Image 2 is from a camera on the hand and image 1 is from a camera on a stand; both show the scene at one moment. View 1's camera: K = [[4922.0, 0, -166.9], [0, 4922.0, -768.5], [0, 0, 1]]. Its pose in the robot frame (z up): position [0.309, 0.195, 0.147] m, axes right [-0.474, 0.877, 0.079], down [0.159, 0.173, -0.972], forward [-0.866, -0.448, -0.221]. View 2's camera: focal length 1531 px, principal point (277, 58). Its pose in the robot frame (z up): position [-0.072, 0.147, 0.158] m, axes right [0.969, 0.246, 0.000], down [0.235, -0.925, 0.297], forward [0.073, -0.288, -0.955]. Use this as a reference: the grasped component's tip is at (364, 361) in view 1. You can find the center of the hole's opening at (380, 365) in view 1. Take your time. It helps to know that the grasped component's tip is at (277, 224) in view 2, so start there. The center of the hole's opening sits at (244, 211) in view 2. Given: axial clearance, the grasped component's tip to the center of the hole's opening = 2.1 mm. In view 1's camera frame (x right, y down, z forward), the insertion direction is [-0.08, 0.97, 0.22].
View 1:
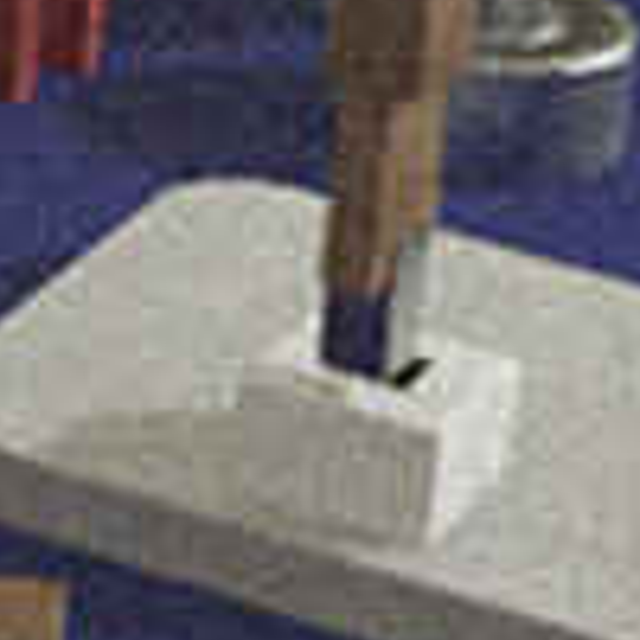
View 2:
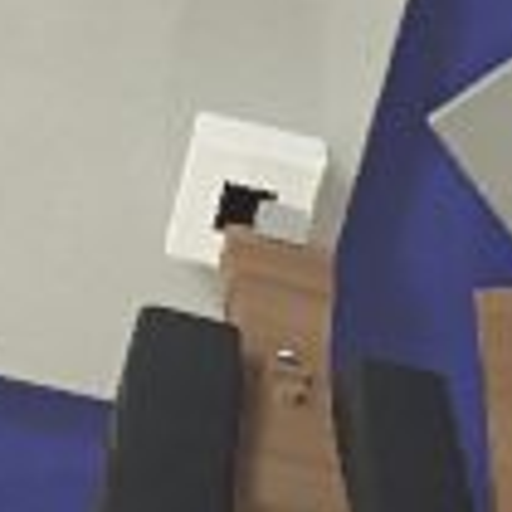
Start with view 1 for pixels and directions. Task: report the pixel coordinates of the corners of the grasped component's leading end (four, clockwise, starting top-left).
(315, 364), (345, 337), (414, 358), (384, 385)

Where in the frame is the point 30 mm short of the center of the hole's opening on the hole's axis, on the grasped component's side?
(418, 30)

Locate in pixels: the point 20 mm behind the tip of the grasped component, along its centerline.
(389, 137)

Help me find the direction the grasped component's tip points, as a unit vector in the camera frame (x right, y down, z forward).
[-0.08, 0.97, 0.22]

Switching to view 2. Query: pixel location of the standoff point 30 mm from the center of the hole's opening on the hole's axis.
(239, 313)

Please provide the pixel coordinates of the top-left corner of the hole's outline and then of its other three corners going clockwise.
(225, 181), (277, 194), (264, 241), (212, 229)

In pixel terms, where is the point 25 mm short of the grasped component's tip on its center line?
(277, 309)

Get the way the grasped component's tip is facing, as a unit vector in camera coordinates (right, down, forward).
[0.00, -0.30, 0.95]

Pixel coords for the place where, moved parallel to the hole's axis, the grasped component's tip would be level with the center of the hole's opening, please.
(277, 218)

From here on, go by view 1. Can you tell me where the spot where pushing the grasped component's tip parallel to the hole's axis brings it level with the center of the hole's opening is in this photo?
(362, 385)

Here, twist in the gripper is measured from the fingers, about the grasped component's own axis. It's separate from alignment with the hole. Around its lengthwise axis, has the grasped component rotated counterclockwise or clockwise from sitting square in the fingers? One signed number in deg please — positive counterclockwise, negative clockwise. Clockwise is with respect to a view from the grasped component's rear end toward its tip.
0

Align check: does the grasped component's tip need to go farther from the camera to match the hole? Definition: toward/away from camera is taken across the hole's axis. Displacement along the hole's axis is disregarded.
Yes

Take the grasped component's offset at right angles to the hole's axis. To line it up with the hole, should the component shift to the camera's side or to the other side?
the other side
